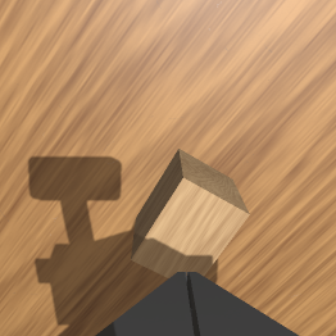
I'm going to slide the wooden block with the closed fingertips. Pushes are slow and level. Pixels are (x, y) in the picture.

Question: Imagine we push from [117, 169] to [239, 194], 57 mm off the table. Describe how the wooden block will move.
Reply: It slides, and turns clockwise by about 50° (seen from above).
